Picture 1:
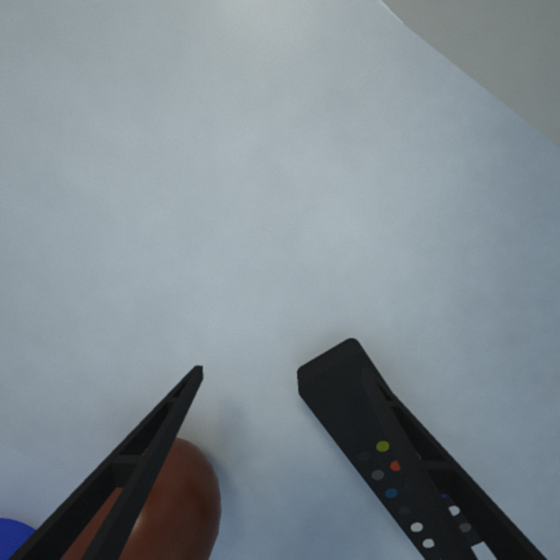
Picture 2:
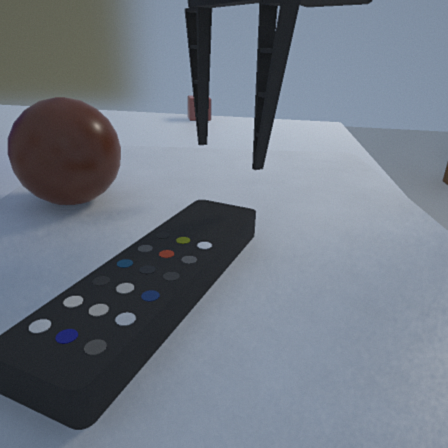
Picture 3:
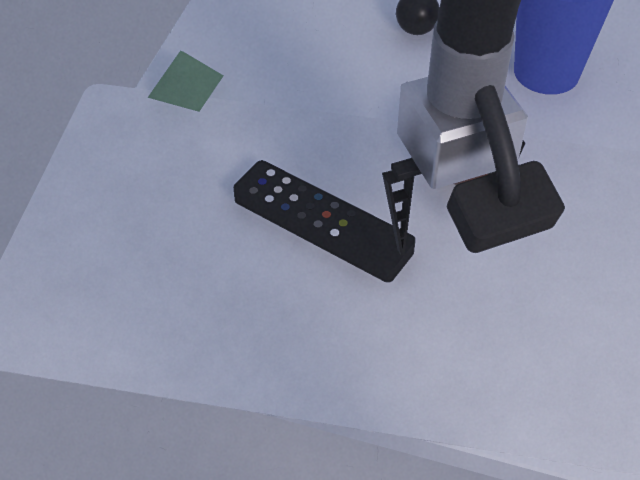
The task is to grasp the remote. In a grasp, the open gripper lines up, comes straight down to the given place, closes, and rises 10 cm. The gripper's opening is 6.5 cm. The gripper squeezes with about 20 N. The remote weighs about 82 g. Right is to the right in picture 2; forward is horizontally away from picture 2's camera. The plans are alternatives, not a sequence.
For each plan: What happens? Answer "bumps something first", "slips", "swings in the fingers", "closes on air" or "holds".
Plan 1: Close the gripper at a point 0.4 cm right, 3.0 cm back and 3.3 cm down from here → slips
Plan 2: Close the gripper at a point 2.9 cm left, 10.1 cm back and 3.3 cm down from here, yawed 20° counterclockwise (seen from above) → holds
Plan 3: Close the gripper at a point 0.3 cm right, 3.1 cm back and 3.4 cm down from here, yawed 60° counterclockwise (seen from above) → slips
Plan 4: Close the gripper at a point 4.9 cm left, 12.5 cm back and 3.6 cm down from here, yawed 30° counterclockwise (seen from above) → holds
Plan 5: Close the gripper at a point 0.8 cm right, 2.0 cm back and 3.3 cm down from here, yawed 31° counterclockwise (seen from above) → closes on air
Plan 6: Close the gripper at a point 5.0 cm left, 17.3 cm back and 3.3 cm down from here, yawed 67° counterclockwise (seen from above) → slips
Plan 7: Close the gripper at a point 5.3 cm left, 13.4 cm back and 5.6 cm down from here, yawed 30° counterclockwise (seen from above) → bumps something first
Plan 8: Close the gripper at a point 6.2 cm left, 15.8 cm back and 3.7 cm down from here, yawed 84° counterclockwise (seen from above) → bumps something first
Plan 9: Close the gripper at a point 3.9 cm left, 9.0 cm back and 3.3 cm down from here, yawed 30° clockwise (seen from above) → bumps something first
